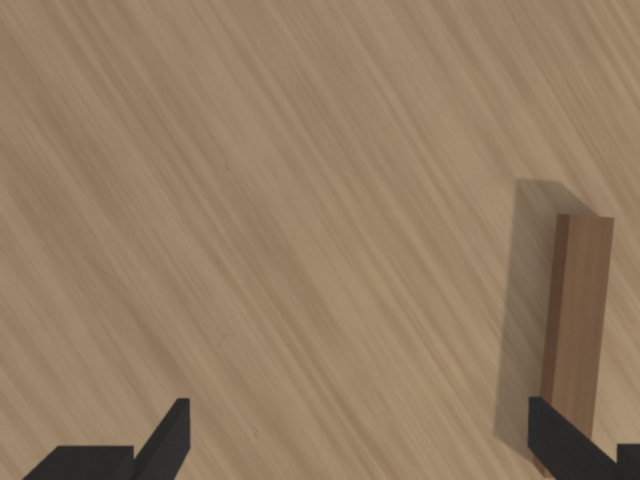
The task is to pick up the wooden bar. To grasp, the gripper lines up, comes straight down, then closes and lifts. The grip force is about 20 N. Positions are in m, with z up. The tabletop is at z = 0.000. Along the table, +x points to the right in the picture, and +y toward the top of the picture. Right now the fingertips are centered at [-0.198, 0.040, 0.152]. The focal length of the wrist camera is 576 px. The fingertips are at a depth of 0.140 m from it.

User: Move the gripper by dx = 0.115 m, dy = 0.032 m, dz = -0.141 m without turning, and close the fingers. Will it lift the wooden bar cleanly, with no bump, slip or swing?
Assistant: Yes

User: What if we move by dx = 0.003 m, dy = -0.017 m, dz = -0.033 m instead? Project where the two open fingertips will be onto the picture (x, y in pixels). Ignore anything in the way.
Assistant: [225, 434] and [495, 433]

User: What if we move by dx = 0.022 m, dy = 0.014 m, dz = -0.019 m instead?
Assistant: [286, 344] and [583, 343]
